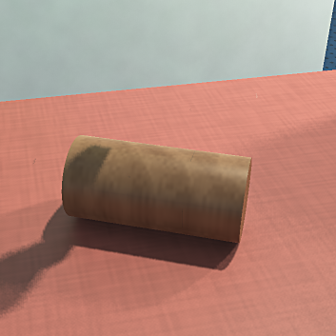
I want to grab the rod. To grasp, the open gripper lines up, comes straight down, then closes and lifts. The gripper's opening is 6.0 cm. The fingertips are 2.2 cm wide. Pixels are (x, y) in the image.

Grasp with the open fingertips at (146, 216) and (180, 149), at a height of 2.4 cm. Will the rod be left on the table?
No.
